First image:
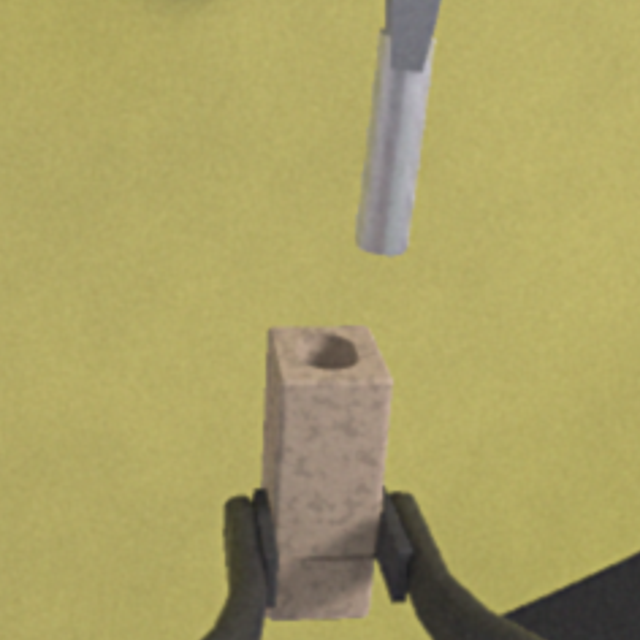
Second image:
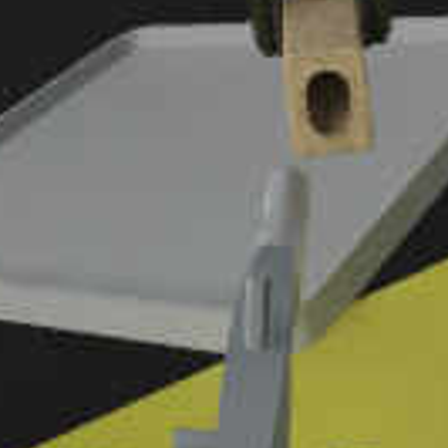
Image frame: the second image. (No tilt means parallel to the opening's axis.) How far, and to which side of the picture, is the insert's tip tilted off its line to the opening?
4° to the right

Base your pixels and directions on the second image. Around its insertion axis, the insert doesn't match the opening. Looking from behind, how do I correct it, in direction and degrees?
Counter-clockwise by 8°

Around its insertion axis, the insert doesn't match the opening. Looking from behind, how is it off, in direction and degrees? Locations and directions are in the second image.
Clockwise by 8°

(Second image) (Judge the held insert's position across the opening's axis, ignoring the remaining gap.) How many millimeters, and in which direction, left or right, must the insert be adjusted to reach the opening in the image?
5.4 mm, right

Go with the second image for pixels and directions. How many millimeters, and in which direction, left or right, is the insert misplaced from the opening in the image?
5.4 mm, left

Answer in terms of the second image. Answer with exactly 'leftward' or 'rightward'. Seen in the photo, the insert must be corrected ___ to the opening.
rightward

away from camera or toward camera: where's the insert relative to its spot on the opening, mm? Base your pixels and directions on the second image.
away from camera, 7.8 mm
